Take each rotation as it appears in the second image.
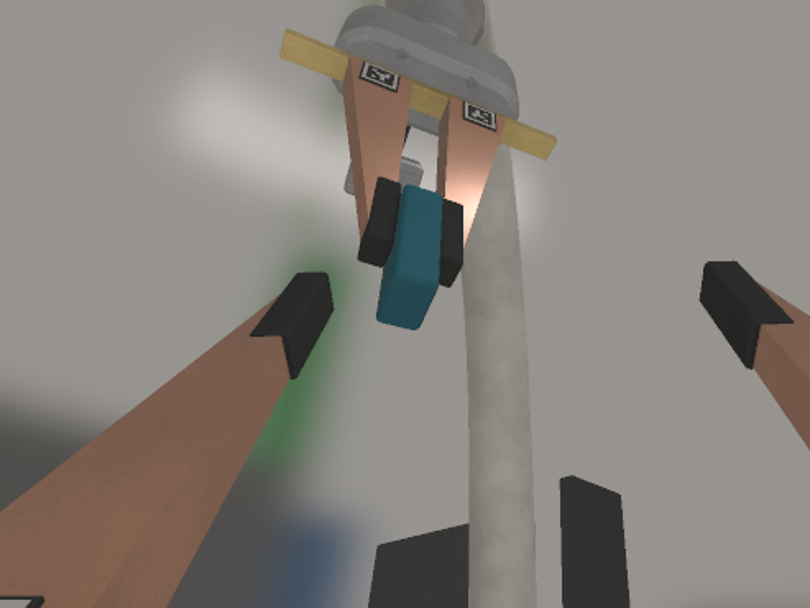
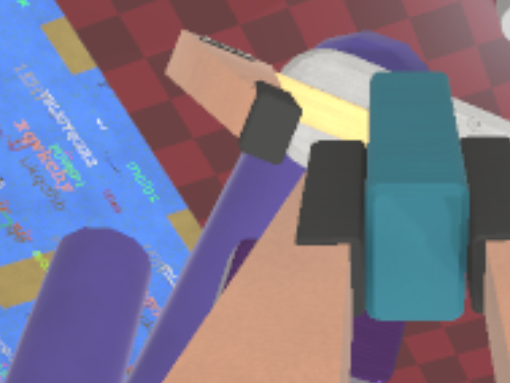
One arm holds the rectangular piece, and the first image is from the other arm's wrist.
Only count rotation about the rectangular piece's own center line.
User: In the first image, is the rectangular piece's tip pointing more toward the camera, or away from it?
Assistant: Toward
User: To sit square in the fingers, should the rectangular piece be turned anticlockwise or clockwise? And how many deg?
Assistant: Anticlockwise, 2.0°
